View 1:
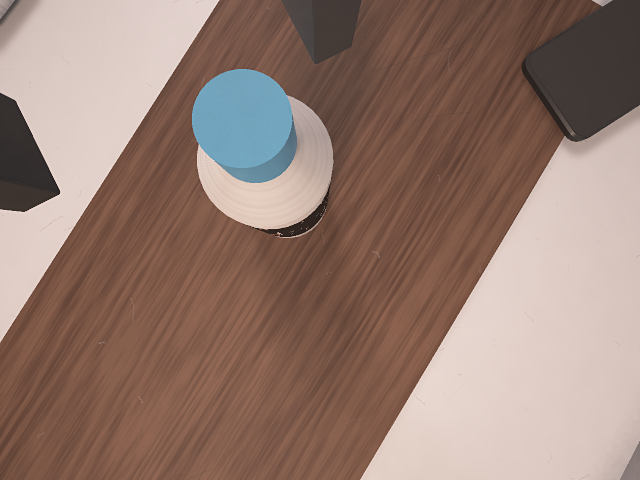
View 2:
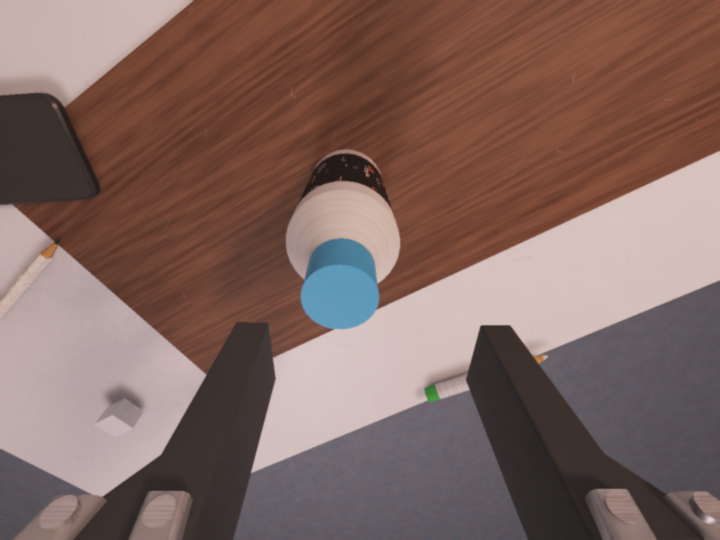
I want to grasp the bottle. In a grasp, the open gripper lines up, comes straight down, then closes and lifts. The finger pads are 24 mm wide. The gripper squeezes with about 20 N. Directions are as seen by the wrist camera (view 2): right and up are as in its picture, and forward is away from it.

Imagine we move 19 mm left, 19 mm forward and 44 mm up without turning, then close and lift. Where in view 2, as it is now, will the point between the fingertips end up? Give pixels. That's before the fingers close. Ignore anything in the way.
[319, 222]

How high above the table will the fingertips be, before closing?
128 mm

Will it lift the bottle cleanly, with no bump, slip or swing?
No.

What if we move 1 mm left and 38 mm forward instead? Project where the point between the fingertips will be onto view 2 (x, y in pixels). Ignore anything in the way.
[366, 330]

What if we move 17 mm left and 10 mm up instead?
[318, 321]

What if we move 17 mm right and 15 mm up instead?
[427, 305]

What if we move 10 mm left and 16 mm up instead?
[340, 304]

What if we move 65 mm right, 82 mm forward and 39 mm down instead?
[482, 384]

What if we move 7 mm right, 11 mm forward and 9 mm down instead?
[391, 371]

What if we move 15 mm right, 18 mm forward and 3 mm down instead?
[412, 350]

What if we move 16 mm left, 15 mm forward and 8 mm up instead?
[326, 320]
